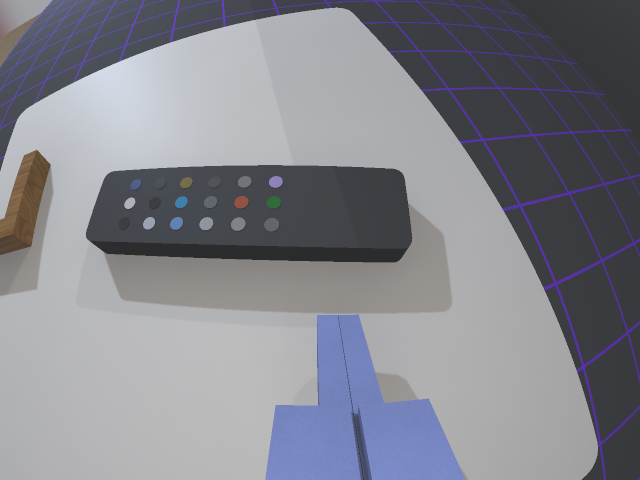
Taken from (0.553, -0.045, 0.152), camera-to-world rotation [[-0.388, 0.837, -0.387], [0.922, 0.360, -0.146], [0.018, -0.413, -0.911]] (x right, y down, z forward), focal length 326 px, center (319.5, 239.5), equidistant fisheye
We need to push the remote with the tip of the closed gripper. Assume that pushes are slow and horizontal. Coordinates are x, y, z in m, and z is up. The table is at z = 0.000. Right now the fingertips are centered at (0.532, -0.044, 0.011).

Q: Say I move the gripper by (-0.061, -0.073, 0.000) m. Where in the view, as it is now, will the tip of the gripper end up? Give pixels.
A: (252, 172)

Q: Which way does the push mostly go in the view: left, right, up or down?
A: up

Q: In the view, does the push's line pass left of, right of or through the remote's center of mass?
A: Right of it

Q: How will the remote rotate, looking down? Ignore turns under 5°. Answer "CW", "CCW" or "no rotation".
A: CCW

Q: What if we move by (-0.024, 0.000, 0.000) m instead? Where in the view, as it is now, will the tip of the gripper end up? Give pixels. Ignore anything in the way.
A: (357, 286)

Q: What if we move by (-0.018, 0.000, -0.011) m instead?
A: (349, 304)

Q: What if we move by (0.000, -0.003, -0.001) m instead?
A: (330, 332)
